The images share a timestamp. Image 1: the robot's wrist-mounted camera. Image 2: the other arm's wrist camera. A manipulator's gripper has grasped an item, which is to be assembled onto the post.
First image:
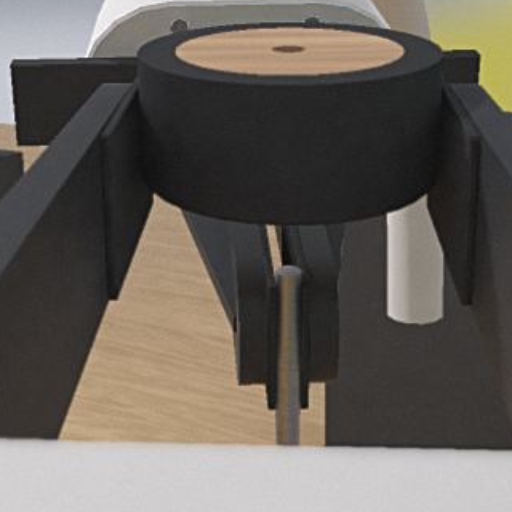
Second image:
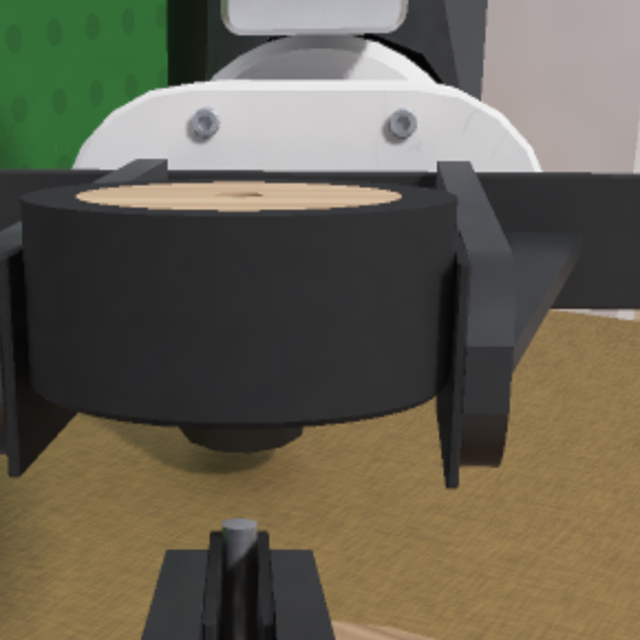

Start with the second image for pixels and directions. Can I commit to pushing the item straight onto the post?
Yes. It's lined up and straight, so push it straight on.
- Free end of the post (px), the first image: (288, 270)
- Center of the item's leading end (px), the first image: (288, 174)
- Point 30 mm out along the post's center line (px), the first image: (288, 79)
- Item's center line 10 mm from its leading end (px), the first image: (288, 109)
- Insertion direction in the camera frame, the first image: [0.01, 0.96, 0.28]
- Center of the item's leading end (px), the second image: (239, 382)
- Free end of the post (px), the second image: (239, 523)
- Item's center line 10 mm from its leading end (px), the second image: (239, 285)
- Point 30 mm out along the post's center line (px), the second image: (239, 241)
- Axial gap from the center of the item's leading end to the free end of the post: 15.6 mm
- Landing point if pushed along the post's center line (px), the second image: (239, 523)
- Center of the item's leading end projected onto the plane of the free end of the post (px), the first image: (288, 270)
